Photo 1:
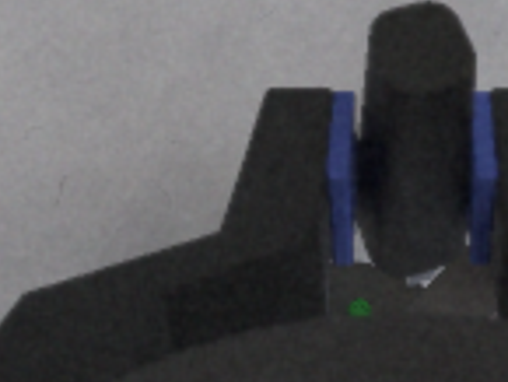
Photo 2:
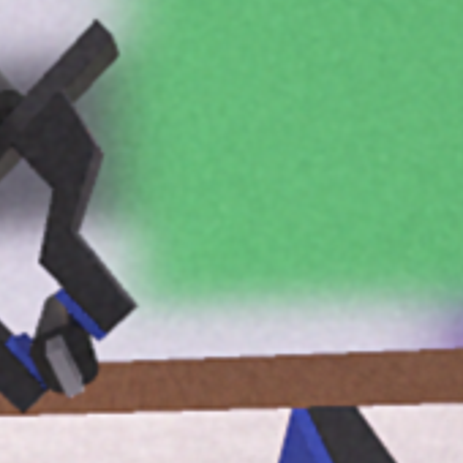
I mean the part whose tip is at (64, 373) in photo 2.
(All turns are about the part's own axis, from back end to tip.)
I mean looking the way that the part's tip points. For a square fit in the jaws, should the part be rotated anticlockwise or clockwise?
Clockwise
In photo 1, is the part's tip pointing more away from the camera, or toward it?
Away
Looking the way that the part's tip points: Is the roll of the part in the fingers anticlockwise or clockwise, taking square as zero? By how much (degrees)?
Anticlockwise, 20°
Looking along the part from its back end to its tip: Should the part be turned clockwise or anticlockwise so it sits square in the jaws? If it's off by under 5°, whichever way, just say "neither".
Clockwise
